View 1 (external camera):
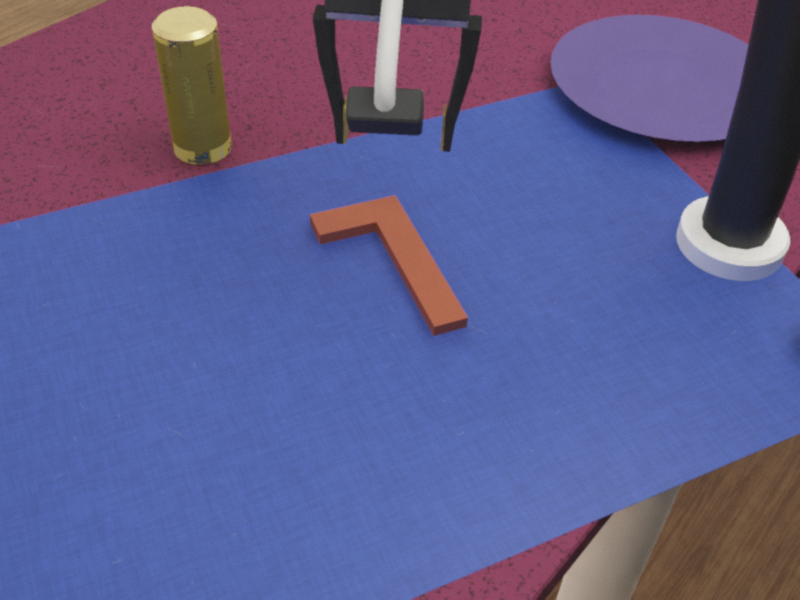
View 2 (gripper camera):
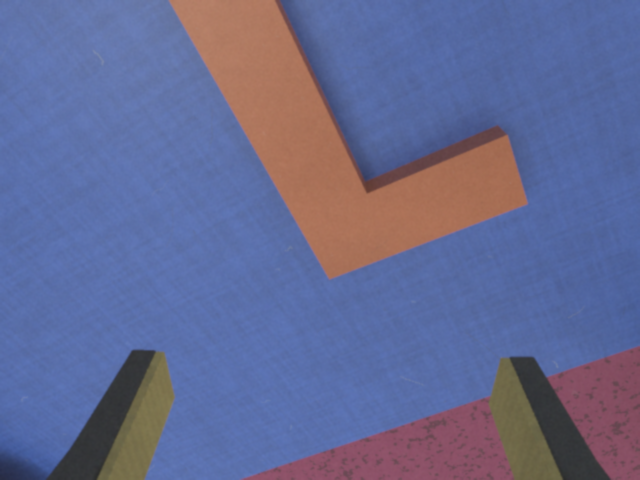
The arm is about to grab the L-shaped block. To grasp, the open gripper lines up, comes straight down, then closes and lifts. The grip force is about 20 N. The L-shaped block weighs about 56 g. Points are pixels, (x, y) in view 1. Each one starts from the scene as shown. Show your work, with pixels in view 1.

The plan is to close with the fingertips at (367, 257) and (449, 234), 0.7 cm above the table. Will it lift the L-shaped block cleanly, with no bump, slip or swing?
Way in: clear.
The fingers overlap it by 0.4 cm from their tips.
Width at the pads: 2.7 cm
Once gripped, the pads press on it head-on.
Weight: about 56 g
Center of mass: (395, 251), 1.1 cm horizontally from the middle of where it's gripped
The pads can hold that.
Answer: Yes.

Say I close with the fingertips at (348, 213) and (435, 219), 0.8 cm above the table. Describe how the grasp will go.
Way in: a finger hits the L-shaped block at (347, 206).
Answer: A finger hits the L-shaped block on the way in.

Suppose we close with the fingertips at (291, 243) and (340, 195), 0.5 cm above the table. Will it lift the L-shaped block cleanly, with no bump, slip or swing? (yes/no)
Way in: clear.
The fingers overlap it by 0.6 cm from their tips.
They meet a corner or a slope.
That's too steep for friction to hold.
Answer: no

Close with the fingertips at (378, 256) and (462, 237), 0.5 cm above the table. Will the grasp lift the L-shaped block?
Way in: clear.
The fingers overlap it by 0.6 cm from their tips.
Width at the pads: 2.7 cm
Once gripped, the pads press on it head-on.
Weight: about 56 g
Center of mass: (395, 251), 1.0 cm horizontally from the middle of where it's gripped
The pads can hold that.
Answer: Yes

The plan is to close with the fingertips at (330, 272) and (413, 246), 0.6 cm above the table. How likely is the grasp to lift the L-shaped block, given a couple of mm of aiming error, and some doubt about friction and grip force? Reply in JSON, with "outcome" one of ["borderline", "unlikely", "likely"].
Way in: a finger hits the L-shaped block at (411, 236).
Answer: {"outcome": "unlikely"}

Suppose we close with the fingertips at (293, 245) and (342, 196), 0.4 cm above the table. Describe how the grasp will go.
Way in: clear.
The fingers overlap it by 0.6 cm from their tips.
They meet a corner or a slope.
That's too steep for friction to hold.
Answer: It slips out as the fingers close.

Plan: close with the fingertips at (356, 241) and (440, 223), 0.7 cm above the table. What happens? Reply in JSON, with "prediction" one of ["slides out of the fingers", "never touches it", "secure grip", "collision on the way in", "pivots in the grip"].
Way in: clear.
The fingers overlap it by 0.4 cm from their tips.
Width at the pads: 2.7 cm
Once gripped, the pads press on it head-on.
Weight: about 56 g
Center of mass: (395, 251), 2.2 cm horizontally from the middle of where it's gripped
The pads can hold that.
Answer: {"prediction": "secure grip"}

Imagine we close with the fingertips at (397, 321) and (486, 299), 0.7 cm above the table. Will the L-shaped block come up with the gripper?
Way in: clear.
The fingers overlap it by 0.4 cm from their tips.
Width at the pads: 2.7 cm
Once gripped, the pads press on it head-on.
Weight: about 56 g
Center of mass: (395, 251), 7.7 cm horizontally from the middle of where it's gripped
The pads can hold that.
Answer: Yes
